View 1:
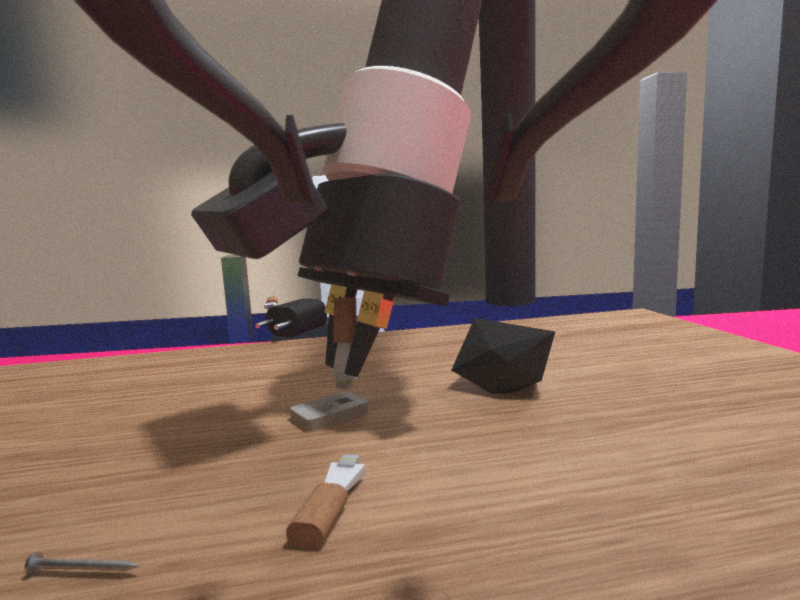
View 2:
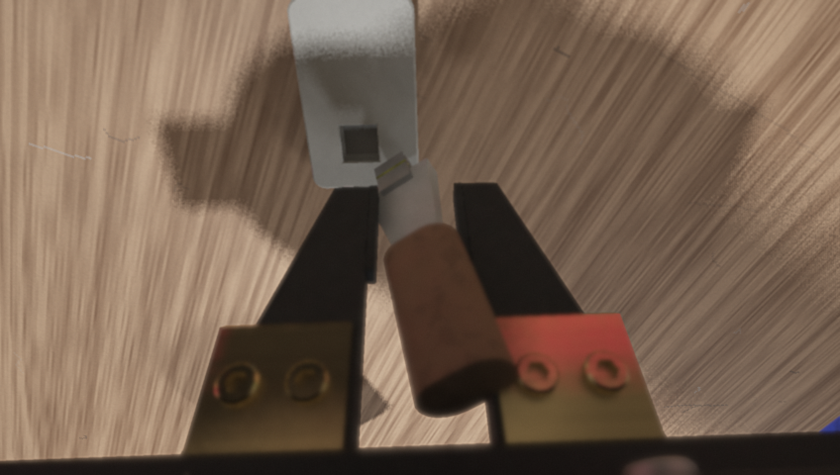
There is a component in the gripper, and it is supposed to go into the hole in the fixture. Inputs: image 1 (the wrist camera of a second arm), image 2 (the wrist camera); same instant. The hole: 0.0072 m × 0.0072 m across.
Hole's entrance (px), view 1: [343, 400]
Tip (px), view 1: [344, 388]
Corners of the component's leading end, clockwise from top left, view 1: [335, 388], [341, 387], [352, 388], [346, 388]
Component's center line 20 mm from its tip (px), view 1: [344, 349]
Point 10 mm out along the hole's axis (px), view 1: [342, 381]
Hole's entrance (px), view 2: [359, 143]
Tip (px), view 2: [396, 171]
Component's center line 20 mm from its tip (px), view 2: [417, 236]
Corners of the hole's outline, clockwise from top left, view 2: [338, 125], [376, 124], [379, 160], [343, 162]
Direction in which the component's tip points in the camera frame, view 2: [-0.21, -0.63, 0.75]
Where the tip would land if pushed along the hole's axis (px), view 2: [396, 164]
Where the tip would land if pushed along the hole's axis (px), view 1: [344, 394]
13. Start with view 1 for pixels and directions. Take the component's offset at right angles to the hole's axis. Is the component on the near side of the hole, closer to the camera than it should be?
No
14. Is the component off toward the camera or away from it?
away
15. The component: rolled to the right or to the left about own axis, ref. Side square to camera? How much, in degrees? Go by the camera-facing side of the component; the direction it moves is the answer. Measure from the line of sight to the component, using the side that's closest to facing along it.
Unclear from this view: probably between 38.0° left and 1.0° right. A closer look or another angle would help.
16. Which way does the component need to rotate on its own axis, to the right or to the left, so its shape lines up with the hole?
Left
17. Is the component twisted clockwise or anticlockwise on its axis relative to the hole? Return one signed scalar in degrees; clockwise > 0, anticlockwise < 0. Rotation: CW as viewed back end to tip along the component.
-30.2
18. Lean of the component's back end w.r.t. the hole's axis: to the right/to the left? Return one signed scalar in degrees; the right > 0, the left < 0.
4.6
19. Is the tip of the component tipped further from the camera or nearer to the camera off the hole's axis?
Nearer
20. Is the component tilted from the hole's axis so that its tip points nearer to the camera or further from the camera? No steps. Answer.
Nearer
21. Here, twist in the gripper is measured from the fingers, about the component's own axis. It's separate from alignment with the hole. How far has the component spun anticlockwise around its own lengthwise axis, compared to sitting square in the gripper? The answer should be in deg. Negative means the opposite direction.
29.2
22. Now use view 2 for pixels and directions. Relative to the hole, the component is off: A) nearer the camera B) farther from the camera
B
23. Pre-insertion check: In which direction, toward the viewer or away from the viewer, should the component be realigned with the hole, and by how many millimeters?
Toward the viewer, 3 mm
